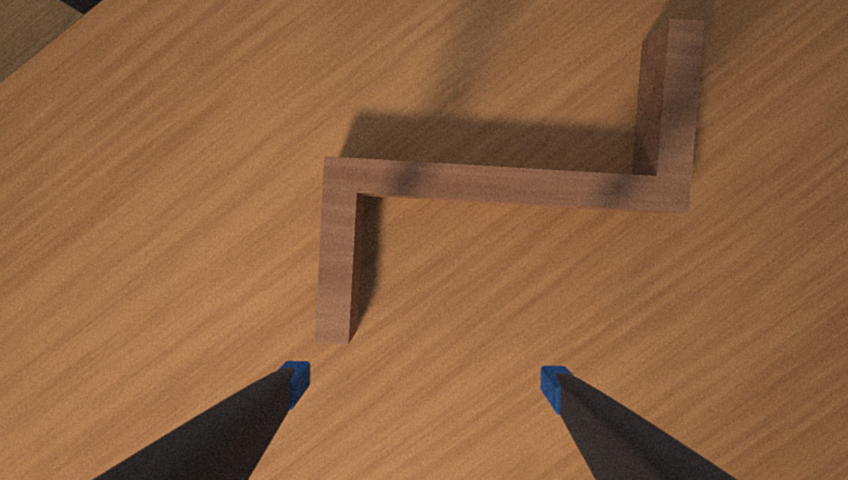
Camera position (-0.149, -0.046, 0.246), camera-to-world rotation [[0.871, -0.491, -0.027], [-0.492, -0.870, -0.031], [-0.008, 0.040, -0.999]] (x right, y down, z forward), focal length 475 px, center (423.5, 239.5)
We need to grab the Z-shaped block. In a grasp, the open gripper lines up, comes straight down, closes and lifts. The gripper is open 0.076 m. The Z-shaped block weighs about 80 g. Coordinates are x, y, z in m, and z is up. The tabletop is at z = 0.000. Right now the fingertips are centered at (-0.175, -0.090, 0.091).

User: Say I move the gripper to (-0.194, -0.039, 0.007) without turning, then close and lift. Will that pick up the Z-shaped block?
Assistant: Yes.

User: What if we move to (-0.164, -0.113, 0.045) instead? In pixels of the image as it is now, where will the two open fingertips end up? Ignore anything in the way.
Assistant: (384, 373) and (562, 376)

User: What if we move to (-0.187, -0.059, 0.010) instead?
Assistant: (297, 280) and (449, 282)

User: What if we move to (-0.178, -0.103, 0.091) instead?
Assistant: (321, 412) and (550, 417)
